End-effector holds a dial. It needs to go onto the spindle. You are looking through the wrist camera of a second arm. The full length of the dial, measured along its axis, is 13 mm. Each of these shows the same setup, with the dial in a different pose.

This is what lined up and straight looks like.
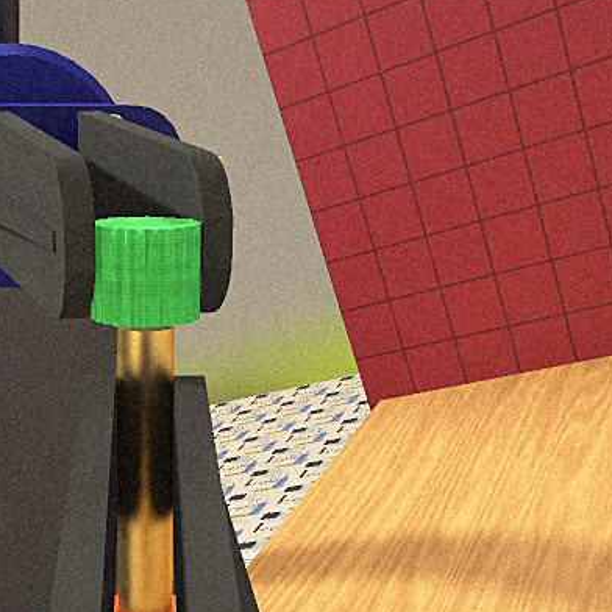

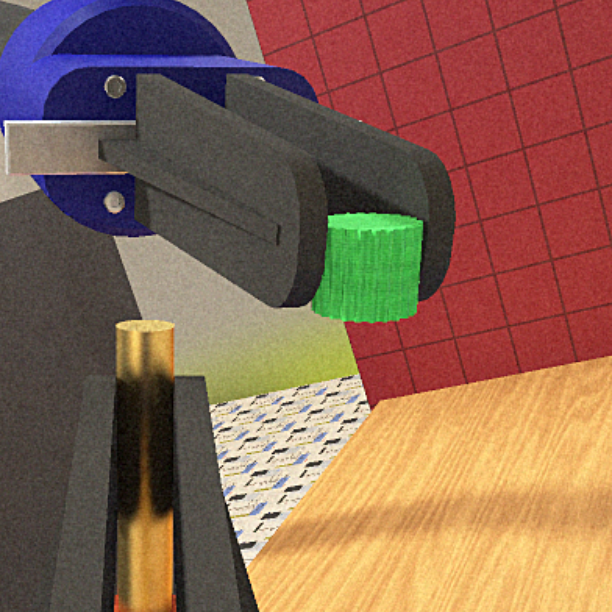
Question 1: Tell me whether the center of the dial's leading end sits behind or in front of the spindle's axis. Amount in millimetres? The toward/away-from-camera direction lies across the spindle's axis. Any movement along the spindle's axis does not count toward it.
12.4 mm behind
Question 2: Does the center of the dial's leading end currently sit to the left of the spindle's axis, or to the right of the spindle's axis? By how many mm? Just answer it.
32.2 mm right
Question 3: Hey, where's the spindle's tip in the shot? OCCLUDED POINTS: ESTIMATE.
(145, 325)
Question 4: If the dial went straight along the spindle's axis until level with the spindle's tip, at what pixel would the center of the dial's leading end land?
(363, 313)

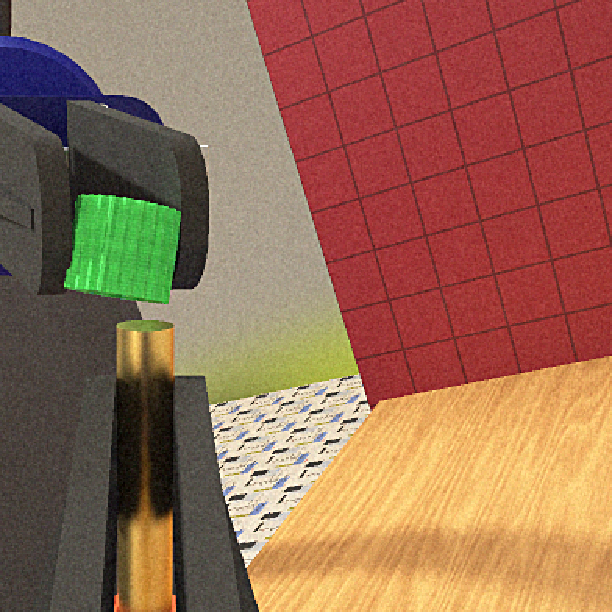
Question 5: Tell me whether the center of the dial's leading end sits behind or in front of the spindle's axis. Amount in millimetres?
5.5 mm behind
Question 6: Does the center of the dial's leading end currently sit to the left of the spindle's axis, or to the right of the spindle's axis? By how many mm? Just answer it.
4.3 mm left
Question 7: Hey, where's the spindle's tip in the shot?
(145, 325)
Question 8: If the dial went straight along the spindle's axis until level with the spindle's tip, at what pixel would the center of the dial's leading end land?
(116, 318)

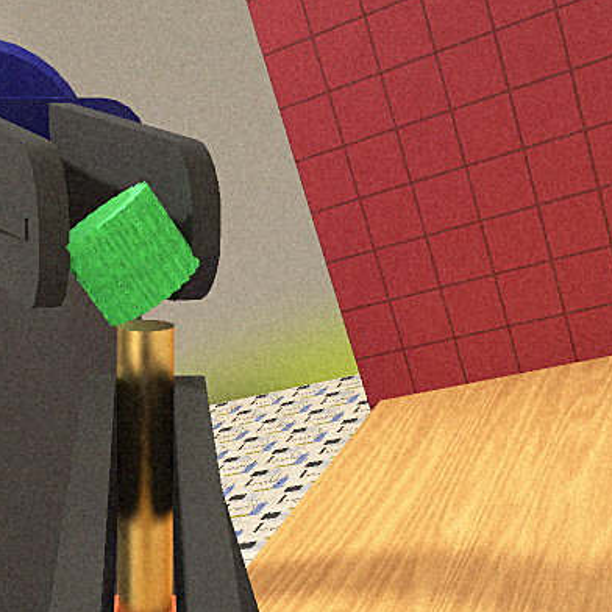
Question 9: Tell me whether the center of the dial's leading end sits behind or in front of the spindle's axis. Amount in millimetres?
0.9 mm behind
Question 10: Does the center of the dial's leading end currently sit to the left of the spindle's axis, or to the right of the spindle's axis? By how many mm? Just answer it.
1.3 mm right
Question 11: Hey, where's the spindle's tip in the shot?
(145, 325)
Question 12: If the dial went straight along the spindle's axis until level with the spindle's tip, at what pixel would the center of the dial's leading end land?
(153, 324)

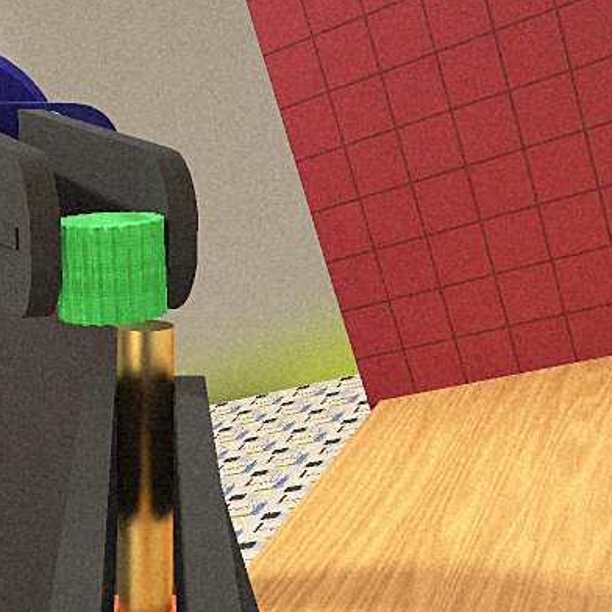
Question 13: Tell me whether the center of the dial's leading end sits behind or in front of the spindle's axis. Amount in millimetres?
0.2 mm in front
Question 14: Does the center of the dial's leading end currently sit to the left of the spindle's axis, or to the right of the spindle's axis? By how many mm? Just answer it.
4.7 mm left
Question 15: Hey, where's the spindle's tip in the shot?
(145, 325)
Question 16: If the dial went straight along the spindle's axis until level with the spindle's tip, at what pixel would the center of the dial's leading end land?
(112, 325)

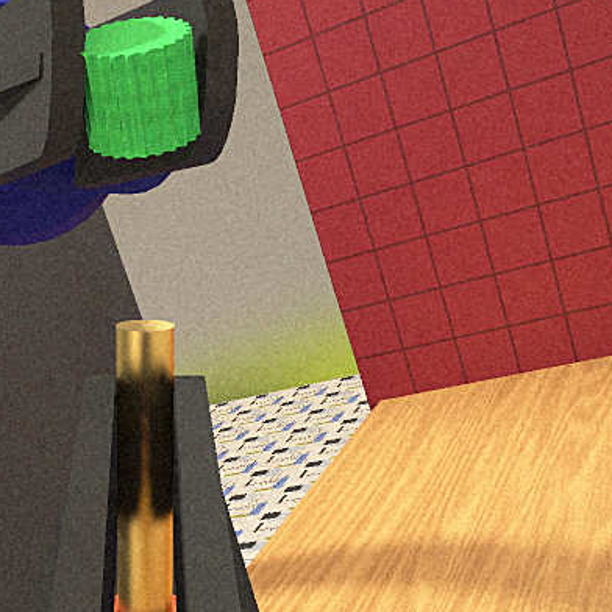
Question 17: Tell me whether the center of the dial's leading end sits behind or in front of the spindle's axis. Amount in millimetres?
0.0 mm
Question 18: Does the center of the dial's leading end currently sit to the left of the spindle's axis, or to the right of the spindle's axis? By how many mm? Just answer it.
0.0 mm
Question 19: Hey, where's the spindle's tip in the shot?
(145, 325)
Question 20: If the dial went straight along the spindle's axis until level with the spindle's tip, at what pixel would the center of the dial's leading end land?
(145, 325)
